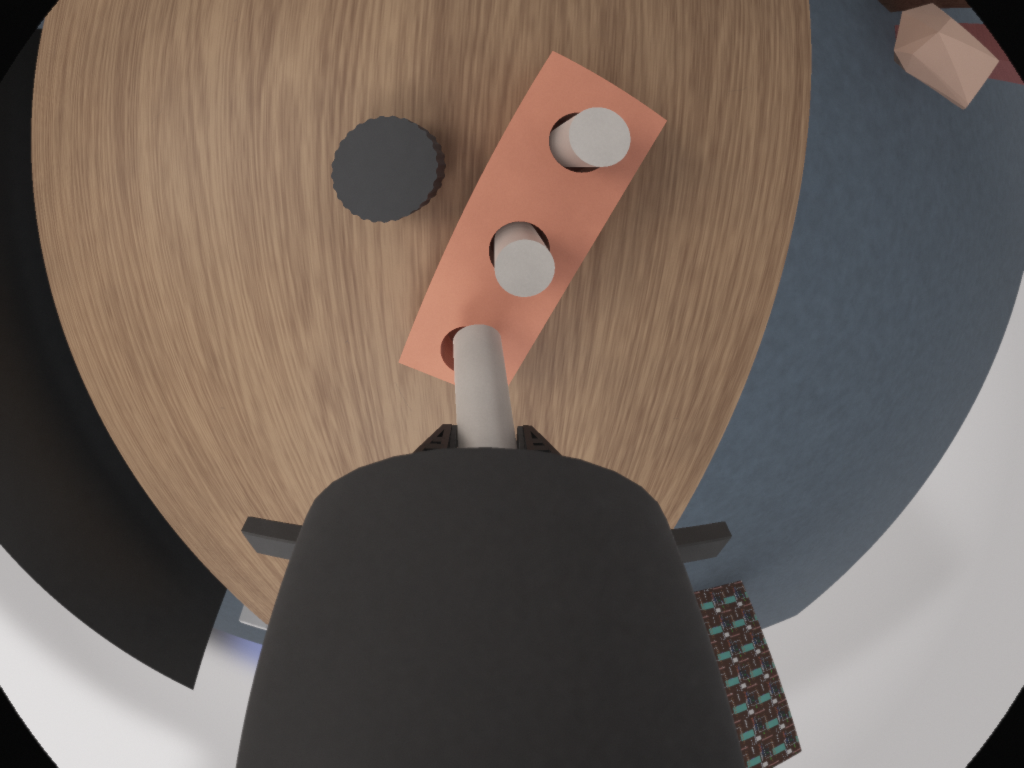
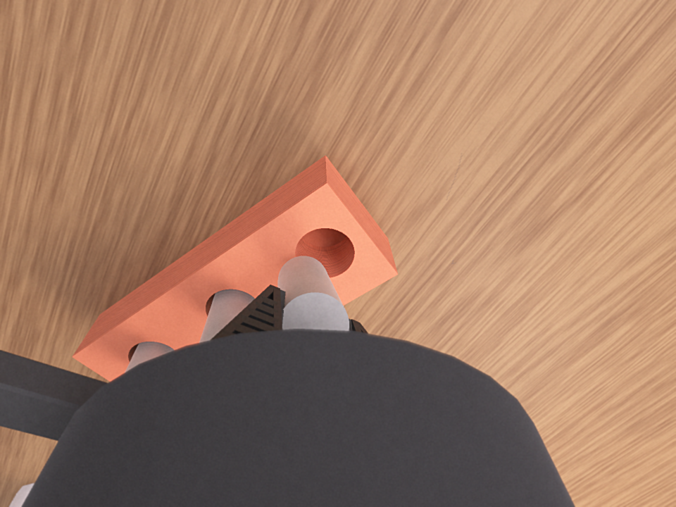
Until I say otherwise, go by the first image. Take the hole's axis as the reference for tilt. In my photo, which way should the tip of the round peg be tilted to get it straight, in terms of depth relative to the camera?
Away from the camera

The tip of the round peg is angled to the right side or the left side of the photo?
It is angled to the left side.

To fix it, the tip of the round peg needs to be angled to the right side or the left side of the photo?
It needs to be angled to the right side.

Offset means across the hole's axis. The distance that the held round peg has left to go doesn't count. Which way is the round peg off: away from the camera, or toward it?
toward

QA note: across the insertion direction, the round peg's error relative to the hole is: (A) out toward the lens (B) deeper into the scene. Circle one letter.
A

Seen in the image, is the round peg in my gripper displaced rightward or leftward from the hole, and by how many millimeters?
Rightward, 3.5 mm

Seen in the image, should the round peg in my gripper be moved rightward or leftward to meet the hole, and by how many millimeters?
Leftward, 3.5 mm

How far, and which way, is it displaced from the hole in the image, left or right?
3.5 mm right
